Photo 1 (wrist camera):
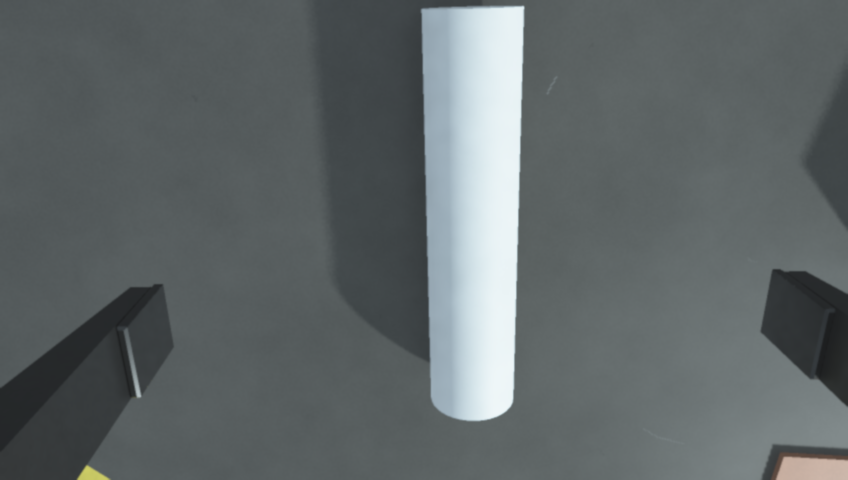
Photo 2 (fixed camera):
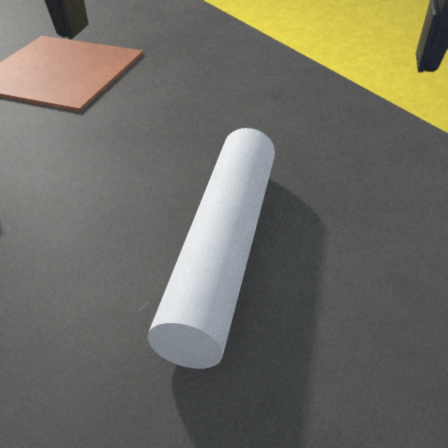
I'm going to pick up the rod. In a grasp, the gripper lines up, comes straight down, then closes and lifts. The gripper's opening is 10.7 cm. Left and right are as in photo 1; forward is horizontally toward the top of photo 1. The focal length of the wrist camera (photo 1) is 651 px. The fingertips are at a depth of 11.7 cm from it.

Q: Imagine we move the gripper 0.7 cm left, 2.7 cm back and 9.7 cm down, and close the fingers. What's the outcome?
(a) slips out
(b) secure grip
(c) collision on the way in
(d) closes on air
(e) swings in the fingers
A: b

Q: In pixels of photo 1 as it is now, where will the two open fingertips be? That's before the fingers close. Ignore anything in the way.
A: (258, 252) and (579, 245)

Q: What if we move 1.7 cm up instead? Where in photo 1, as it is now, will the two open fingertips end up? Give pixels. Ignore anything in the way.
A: (129, 367) and (819, 349)

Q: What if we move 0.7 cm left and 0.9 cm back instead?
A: (138, 359) and (720, 344)
